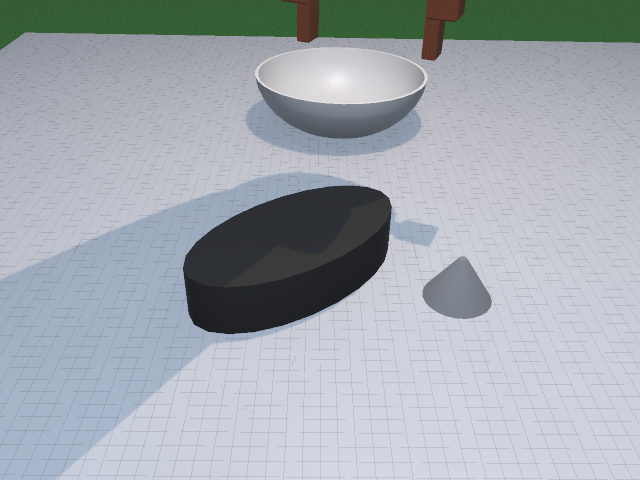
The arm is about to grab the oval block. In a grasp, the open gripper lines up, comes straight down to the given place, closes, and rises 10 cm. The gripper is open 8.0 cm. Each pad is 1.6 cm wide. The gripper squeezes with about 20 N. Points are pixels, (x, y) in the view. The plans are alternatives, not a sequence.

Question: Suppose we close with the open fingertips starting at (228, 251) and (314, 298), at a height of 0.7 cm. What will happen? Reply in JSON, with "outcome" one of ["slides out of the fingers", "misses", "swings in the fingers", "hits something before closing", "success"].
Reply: {"outcome": "hits something before closing"}

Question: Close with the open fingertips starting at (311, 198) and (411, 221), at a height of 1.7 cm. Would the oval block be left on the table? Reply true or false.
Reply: true
